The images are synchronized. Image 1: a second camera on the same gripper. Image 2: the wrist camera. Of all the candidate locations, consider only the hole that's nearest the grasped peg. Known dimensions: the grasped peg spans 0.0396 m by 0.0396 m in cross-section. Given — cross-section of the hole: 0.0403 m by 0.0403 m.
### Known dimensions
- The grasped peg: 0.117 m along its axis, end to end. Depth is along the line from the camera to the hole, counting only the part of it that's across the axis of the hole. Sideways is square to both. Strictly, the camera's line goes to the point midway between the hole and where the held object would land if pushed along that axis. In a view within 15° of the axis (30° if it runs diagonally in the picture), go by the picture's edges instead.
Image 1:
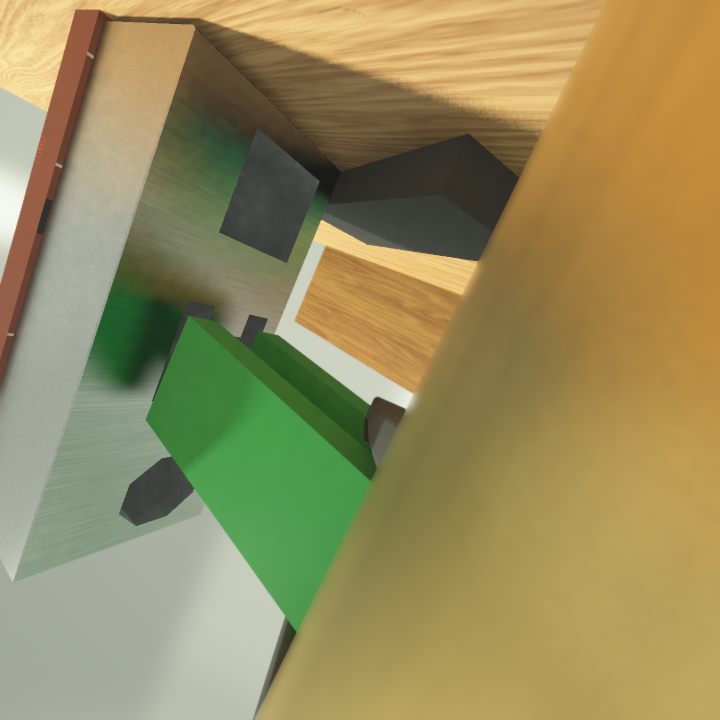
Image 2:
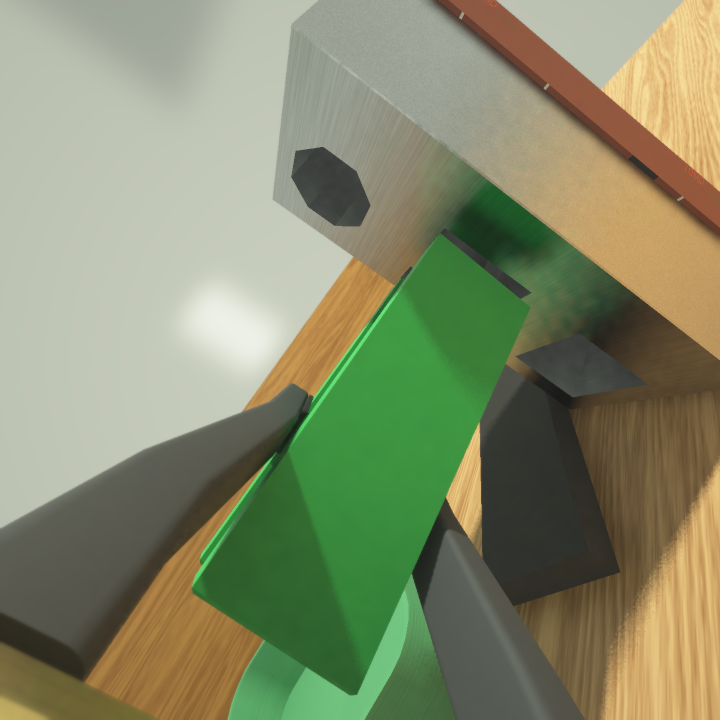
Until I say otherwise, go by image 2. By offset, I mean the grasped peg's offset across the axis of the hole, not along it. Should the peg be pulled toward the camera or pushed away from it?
pushed
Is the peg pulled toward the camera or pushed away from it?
pulled
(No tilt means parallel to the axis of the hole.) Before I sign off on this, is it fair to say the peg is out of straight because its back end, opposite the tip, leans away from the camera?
No
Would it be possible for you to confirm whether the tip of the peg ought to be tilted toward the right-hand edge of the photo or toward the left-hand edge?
It ought to be tilted toward the left-hand edge.
